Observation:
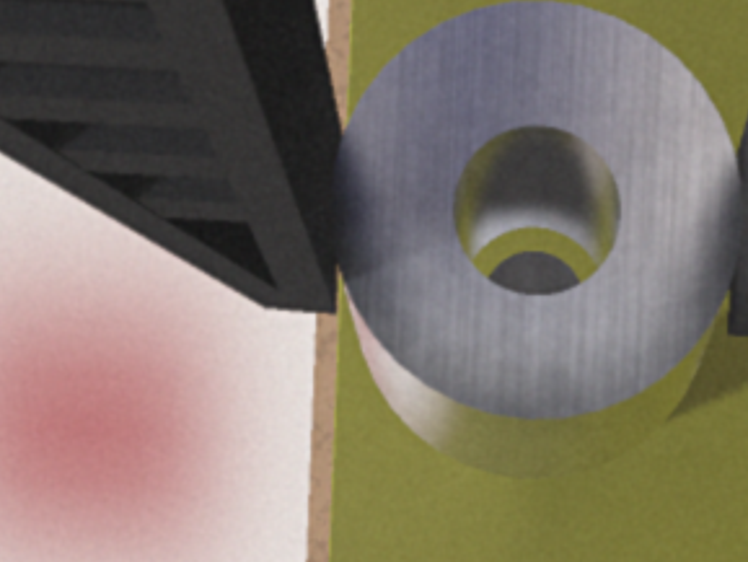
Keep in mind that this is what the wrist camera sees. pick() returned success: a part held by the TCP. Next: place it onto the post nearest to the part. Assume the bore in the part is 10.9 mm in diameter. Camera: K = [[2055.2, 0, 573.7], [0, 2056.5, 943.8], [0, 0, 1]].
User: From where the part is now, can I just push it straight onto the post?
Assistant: Yes. It's lined up and straight, so push it straight on.
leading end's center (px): (533, 300)
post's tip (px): (533, 302)
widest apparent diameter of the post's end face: 103 px
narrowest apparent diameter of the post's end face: 101 px
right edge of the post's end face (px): (584, 302)
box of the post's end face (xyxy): [482, 251, 584, 353]
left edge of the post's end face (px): (482, 302)
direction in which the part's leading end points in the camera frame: [-0.03, -0.04, 1.00]
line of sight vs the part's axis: 15°
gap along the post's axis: 1 mm
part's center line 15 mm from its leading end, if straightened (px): (535, 239)
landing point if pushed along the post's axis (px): (533, 305)
